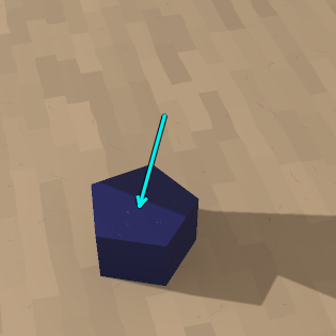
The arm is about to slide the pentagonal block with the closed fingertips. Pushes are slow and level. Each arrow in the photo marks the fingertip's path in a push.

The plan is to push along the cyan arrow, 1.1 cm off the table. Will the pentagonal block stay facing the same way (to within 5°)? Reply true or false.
true
